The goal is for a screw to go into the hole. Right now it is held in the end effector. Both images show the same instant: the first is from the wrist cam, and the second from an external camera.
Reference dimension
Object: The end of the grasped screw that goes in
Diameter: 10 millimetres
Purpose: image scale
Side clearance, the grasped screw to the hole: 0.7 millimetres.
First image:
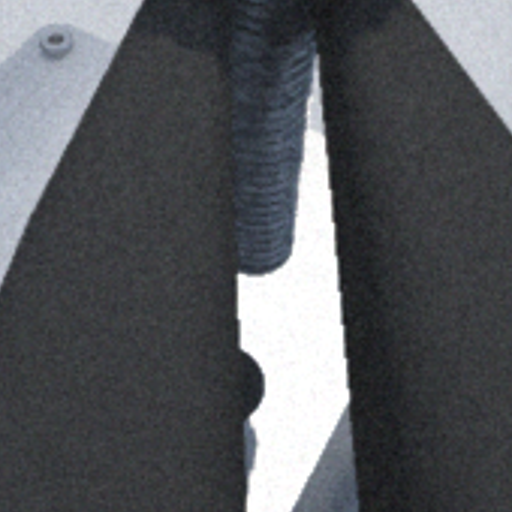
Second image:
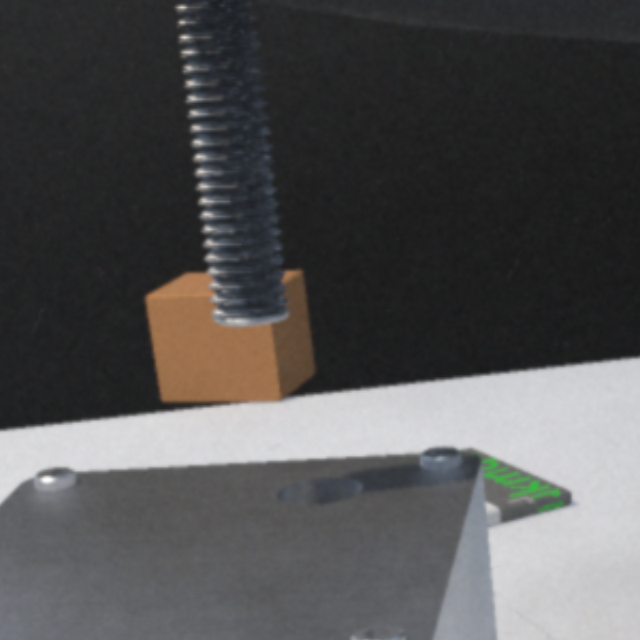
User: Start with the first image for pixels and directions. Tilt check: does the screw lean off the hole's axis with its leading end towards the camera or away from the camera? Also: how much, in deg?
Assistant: Away, 1°
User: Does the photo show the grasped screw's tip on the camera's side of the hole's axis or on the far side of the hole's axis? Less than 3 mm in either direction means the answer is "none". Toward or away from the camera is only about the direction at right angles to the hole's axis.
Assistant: Far side
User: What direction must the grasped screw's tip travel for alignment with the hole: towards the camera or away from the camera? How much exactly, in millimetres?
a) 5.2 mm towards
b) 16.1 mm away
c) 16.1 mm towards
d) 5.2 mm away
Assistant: a
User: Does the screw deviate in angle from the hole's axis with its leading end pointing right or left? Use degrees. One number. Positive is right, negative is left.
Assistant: 0
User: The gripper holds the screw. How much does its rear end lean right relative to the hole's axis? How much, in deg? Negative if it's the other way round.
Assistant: 0
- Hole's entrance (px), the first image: [222, 383]
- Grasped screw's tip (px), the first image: [253, 243]
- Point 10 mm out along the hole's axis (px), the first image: [222, 342]
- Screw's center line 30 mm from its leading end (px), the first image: [264, 71]
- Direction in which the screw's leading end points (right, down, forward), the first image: [0.00, 0.74, 0.68]
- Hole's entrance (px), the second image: [319, 491]
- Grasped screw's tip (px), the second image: [251, 318]
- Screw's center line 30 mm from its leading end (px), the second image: [223, 72]
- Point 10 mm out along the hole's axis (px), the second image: [310, 417]
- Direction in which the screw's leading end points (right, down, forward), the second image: [0.05, 0.92, 0.38]
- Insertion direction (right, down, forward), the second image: [0.07, 0.91, 0.40]
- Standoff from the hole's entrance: 23.3 mm
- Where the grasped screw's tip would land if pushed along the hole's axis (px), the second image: [274, 492]
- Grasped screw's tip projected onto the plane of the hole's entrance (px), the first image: [248, 347]
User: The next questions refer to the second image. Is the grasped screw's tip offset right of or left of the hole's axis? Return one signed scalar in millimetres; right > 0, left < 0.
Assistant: -5.9
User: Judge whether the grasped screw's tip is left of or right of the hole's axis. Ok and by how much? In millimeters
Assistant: Left, 5.9 mm
